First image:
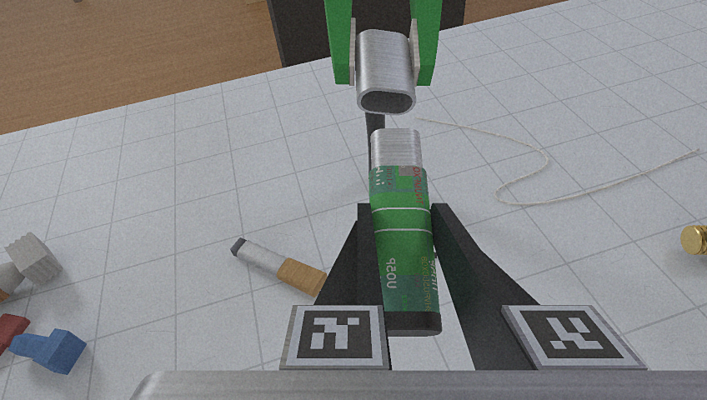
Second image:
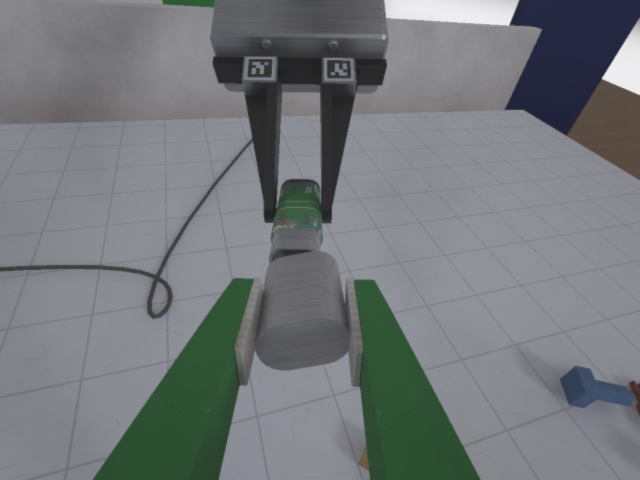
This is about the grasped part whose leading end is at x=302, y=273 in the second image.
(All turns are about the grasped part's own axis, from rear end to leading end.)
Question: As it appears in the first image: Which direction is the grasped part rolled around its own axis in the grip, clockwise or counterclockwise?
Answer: clockwise

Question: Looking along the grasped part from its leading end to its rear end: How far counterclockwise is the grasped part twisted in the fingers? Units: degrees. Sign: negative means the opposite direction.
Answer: -11.2

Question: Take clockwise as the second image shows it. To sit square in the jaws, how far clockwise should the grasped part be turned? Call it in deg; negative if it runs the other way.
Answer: +11.2

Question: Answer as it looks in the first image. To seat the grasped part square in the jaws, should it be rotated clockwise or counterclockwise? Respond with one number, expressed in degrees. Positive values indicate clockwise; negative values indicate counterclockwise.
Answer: -11.2
